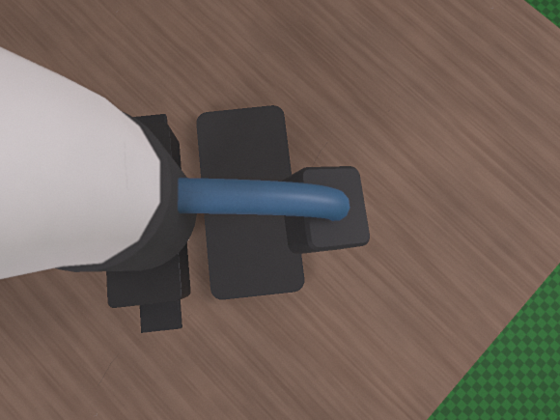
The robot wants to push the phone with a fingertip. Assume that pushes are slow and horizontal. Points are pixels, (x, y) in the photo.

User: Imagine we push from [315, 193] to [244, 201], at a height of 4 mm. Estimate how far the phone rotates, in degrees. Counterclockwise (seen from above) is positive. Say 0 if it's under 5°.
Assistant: 0
